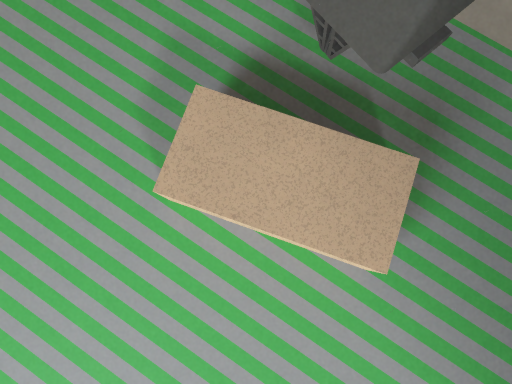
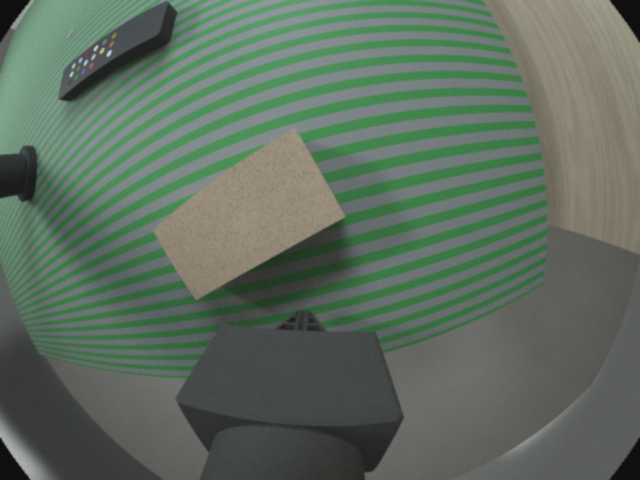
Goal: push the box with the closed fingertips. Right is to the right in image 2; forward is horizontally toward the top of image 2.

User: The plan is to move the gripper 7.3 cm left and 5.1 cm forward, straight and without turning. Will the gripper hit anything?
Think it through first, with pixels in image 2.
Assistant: Path of the gripper's tip: (304, 316) to (203, 249)
Height above the table: 1.5 cm to 1.5 cm
After 4.6 cm, a finger hits the box at (228, 281).
Answer: Yes.
